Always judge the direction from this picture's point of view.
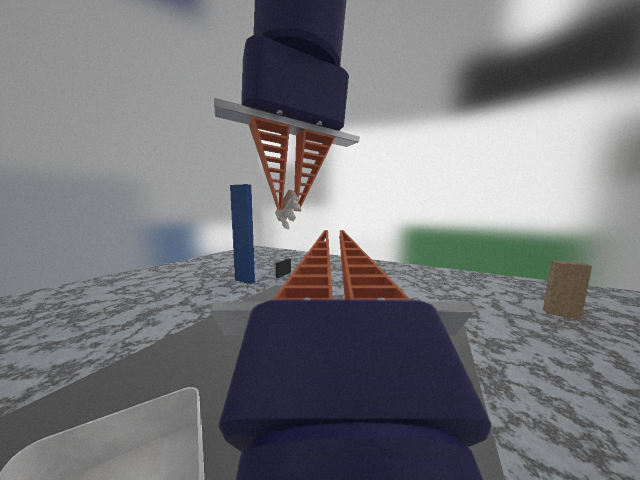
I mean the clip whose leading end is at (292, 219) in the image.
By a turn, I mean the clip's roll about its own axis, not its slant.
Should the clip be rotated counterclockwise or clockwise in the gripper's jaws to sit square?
Counterclockwise
